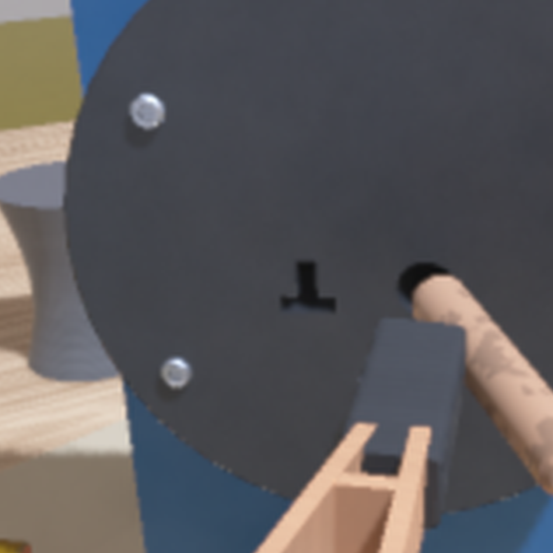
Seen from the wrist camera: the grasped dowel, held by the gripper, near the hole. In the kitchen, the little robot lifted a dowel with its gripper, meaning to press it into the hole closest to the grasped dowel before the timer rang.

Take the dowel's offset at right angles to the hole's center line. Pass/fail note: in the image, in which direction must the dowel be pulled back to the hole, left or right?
Left
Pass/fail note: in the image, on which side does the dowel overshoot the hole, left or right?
Right
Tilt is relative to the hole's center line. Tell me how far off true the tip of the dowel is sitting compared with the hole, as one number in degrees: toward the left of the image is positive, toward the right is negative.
22°
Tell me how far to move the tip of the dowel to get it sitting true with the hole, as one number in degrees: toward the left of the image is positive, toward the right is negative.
-22°
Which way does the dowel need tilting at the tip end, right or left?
Right
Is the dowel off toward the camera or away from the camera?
toward the camera
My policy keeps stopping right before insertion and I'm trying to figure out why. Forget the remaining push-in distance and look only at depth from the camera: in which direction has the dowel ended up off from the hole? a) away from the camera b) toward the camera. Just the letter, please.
b
